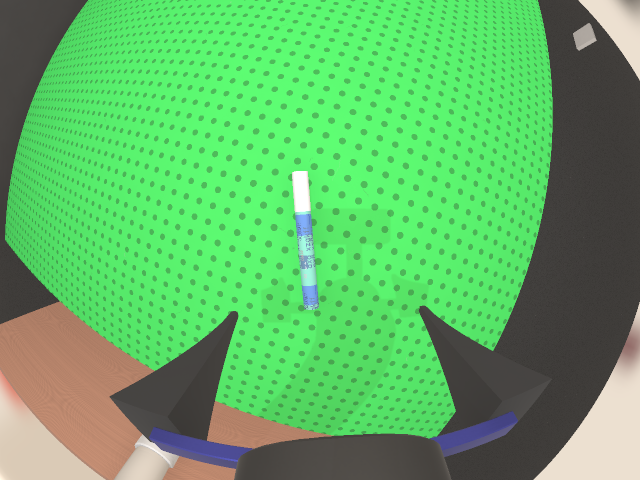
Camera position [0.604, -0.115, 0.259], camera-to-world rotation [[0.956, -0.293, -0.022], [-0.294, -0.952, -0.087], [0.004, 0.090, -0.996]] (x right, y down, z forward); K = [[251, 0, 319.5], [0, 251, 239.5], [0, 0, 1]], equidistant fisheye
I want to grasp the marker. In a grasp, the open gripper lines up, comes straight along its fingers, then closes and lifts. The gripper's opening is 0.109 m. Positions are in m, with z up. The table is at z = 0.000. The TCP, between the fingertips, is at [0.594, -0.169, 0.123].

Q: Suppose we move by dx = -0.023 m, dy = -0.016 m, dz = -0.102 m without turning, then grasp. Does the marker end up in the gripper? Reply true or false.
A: false

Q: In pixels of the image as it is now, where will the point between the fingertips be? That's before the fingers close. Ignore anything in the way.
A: [307, 296]

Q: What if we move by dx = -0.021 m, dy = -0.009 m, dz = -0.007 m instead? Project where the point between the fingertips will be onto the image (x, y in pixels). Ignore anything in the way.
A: [301, 331]

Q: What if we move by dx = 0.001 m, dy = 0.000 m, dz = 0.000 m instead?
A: [331, 313]

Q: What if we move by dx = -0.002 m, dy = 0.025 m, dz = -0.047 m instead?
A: [315, 259]

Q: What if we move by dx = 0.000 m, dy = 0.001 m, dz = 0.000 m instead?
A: [329, 313]
